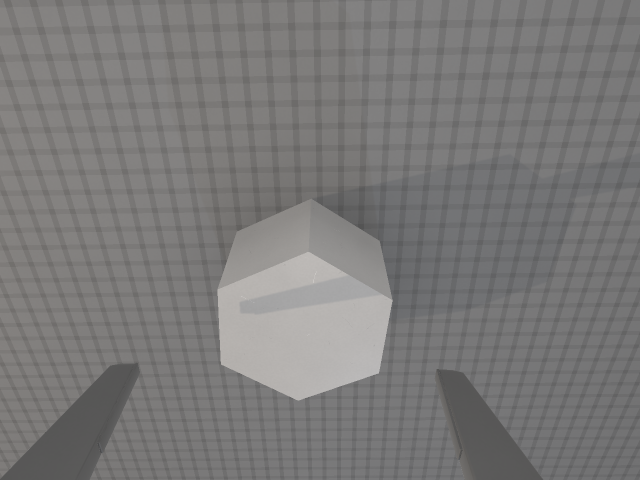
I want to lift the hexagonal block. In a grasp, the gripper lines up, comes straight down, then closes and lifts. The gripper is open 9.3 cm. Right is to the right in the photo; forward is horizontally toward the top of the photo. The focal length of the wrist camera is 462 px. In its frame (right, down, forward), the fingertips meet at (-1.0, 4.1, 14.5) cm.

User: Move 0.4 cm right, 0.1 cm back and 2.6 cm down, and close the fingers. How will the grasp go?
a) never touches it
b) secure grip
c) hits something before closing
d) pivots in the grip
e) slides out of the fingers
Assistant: b

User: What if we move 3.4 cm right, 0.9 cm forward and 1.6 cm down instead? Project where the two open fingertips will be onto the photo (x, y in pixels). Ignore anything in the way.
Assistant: (252, 313) and (529, 319)

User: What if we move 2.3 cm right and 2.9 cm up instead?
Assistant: (187, 451) and (547, 458)

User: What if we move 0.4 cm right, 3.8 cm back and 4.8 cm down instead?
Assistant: (201, 351) and (411, 355)

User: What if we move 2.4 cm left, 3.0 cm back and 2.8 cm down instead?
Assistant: (118, 370) and (352, 375)

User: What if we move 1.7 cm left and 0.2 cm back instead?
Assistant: (86, 372) and (380, 378)
